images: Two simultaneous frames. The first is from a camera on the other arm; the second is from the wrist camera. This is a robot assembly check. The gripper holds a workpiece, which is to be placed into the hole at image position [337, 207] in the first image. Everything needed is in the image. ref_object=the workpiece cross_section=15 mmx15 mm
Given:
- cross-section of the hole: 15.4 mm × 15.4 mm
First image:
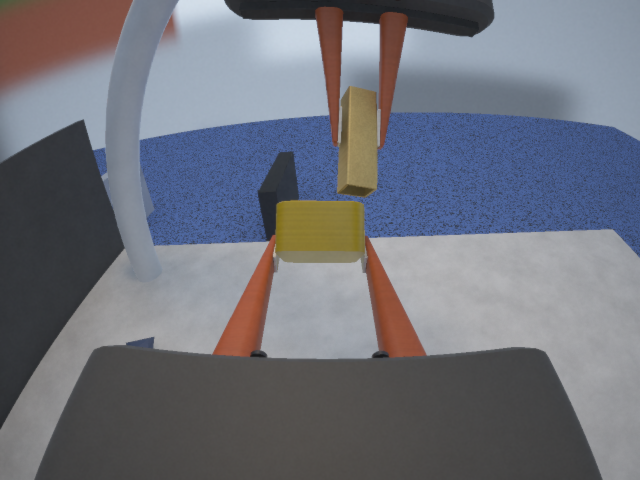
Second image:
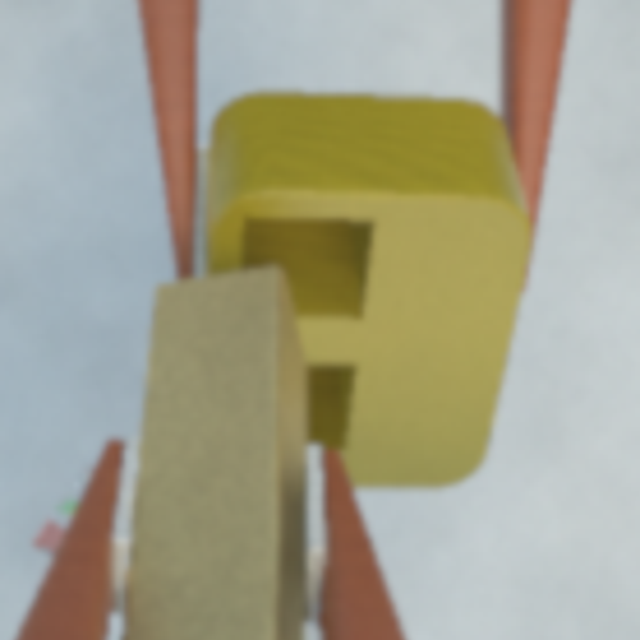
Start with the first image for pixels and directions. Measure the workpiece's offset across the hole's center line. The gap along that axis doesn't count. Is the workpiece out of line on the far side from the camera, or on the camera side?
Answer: On the far side from the camera, 2.2 mm.
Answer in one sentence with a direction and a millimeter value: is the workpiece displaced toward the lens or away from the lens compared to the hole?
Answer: It is displaced 2.2 mm away from the lens.
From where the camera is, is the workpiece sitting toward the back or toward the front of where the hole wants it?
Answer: back
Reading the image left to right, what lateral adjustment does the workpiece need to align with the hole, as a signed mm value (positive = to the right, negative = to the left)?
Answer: -8.8 mm
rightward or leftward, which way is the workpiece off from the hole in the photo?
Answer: rightward
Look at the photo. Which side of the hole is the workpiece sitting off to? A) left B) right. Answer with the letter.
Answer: B
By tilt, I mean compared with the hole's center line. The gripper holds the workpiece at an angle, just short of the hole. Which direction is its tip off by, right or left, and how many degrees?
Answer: Left, 3 degrees
